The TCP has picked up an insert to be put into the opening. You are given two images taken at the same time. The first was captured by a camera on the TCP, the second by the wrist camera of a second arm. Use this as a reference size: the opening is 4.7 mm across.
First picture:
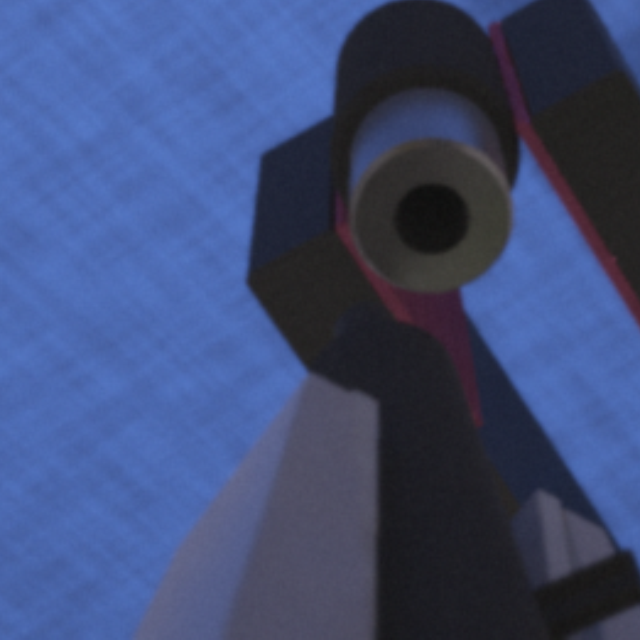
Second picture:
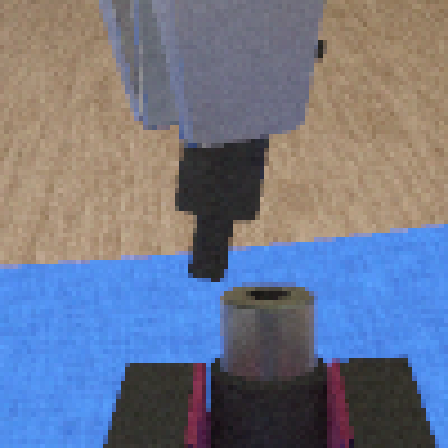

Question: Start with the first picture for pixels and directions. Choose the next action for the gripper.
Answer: Tilt the insert's back end 6.8° left and 4.7° away from the camera, pivoting on its tip. Shift the insert 4 mm right and 6 mm towards the camera. Then guide it straight in.
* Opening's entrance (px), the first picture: [432, 219]
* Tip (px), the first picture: [366, 332]
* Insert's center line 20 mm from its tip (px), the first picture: [416, 558]
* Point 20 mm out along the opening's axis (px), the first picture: [454, 435]
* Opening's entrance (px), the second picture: [268, 294]
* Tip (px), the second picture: [206, 276]
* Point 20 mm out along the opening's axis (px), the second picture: [267, 115]
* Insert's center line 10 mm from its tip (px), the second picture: [219, 186]
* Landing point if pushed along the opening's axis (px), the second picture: [207, 301]
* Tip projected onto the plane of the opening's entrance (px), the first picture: [366, 306]
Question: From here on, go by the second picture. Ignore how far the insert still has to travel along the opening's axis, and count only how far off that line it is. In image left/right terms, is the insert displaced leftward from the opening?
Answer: Yes
